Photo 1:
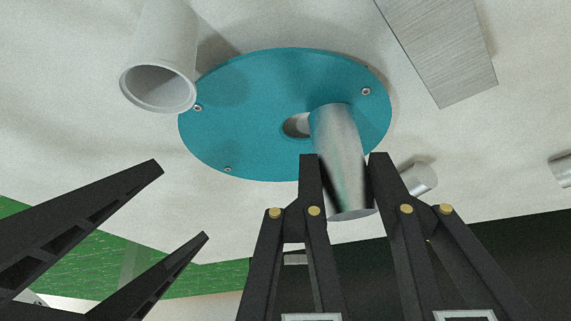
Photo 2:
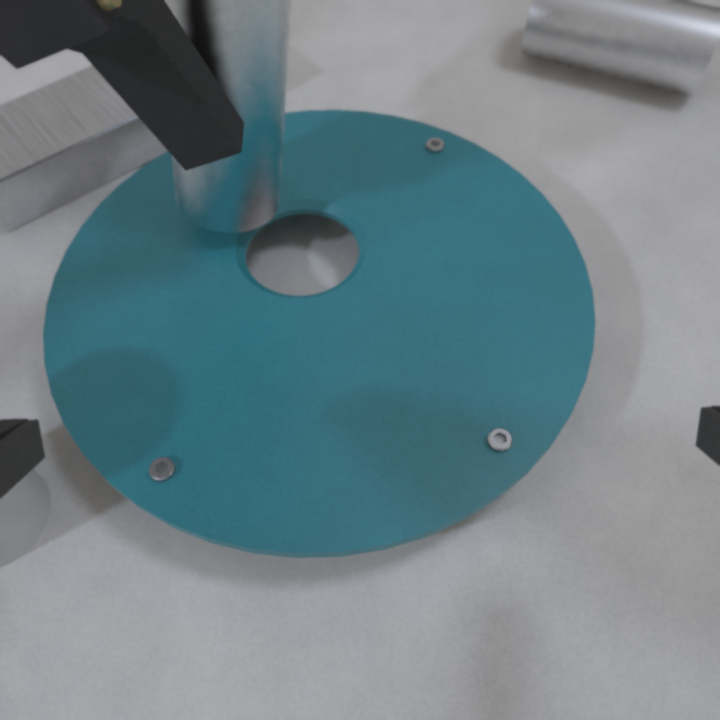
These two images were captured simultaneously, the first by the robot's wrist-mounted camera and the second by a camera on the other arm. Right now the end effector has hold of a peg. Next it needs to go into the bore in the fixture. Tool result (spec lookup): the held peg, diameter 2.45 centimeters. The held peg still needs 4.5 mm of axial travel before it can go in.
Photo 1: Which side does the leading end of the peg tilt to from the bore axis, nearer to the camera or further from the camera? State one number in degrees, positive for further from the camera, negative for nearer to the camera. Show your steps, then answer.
If it were straight, the peg would be seen about 52° from end-on
It's seen about 62° from end-on
Its tail end leans 62 - 52 = 10° further from the camera, so its leading end points nearer to the camera
Answer: -10

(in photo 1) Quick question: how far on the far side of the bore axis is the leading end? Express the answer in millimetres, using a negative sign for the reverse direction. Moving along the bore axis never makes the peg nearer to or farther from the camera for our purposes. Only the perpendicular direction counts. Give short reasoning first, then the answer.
Photo 1: leading end at (329, 115), bore at (305, 129)
Photo 2: leading end at (228, 197), bore at (301, 245)
Let g be the gap along the axis, d the offset away from photo 1's camera, and s the offset to the right in photo 1
s ≈ 14.4 mm
In photo 1 it looks -5.9 mm out along the axis: 0.81 g + 0.59 d - 0.03 s = -5.9
In photo 2 it looks -16.0 mm across the axis (right is positive): 1.0 d - 0.03 s = -16.0
Solving: g = 4.6 mm, d = -15.6 mm
Answer: -15.6
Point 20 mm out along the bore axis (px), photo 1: (308, 158)
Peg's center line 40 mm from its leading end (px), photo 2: (225, 33)
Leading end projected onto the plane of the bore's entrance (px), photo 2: (231, 211)
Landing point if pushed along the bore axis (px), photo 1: (328, 108)
